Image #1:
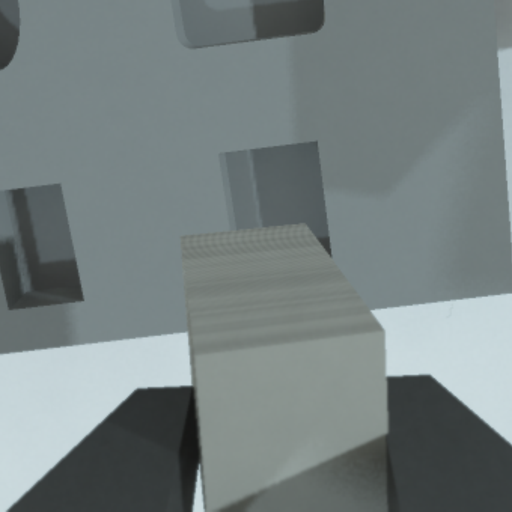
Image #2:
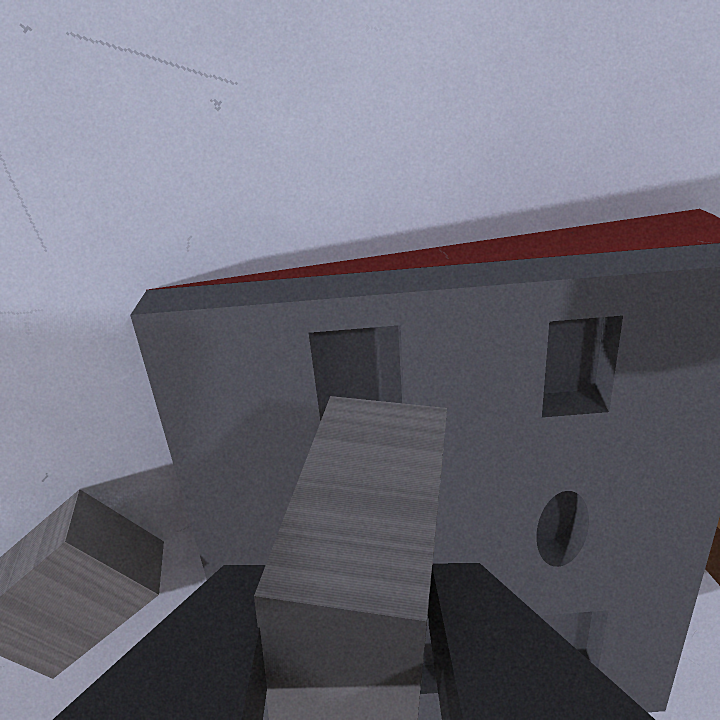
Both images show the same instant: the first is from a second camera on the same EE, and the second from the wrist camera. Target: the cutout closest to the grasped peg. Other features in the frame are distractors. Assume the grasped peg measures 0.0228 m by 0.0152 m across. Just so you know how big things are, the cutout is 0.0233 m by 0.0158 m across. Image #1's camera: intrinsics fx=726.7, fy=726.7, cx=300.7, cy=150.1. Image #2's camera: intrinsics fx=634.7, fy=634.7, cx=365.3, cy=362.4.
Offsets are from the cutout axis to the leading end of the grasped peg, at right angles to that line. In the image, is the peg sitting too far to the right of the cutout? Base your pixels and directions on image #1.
No
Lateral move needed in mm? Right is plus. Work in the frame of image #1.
2.0 mm
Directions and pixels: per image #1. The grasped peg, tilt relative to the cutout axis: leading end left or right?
left
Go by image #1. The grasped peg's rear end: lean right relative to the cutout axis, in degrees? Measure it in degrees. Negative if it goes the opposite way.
11
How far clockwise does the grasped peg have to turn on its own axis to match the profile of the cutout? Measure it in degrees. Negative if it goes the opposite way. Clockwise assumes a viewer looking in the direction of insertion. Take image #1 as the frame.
-5
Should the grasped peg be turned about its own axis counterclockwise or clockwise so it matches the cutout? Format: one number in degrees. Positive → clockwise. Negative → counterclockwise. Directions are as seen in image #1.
-5
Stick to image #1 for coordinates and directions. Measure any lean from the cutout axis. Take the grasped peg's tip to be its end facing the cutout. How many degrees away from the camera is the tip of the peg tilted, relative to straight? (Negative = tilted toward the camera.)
3°
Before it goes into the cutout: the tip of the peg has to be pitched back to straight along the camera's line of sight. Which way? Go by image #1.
Toward the lens
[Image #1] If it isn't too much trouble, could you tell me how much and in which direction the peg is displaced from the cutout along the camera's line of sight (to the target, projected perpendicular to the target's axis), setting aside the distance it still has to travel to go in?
4.6 mm away from the camera
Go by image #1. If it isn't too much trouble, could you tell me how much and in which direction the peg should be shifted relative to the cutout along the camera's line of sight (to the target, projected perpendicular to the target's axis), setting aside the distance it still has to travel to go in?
4.6 mm toward the camera
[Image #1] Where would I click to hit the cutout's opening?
[277, 217]
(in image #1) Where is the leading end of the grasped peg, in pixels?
[249, 318]
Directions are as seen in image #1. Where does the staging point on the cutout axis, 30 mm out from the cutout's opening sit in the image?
[269, 290]
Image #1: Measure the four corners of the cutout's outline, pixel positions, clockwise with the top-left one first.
[218, 153], [317, 140], [334, 280], [239, 291]
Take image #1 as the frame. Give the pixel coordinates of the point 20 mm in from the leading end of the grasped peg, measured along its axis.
[275, 399]
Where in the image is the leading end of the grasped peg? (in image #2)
[385, 470]
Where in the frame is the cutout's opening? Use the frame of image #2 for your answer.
[359, 386]
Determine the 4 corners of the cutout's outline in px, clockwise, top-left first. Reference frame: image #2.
[308, 332], [400, 325], [406, 435], [323, 441]
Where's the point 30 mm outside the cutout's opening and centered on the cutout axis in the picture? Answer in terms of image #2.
[365, 501]
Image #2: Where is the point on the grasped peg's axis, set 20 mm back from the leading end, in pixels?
[361, 586]
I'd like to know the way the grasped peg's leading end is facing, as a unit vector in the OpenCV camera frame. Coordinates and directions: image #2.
[0.16, -0.51, 0.85]
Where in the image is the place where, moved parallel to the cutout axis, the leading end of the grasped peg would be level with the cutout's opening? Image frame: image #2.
[376, 366]
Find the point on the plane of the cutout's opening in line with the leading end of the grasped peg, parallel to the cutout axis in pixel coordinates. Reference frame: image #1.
[261, 243]
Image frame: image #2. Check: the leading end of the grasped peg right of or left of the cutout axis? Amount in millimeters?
3.1 mm right
